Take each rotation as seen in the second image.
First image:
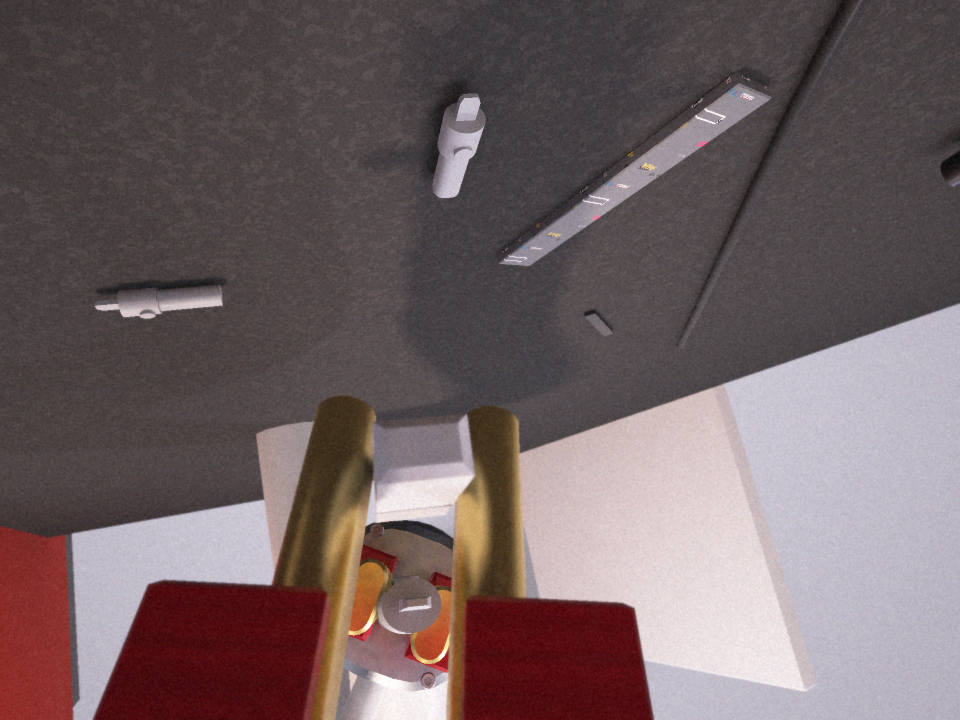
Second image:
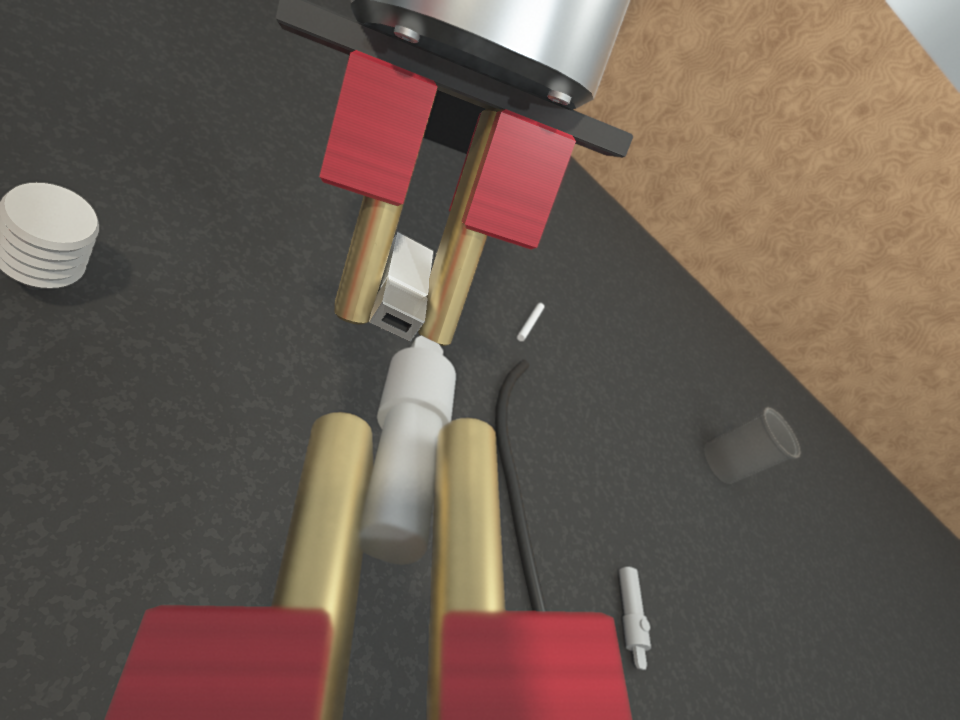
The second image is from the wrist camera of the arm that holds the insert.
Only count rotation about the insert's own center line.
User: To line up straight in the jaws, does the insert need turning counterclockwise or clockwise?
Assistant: Counterclockwise

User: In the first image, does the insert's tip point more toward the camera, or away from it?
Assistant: Toward
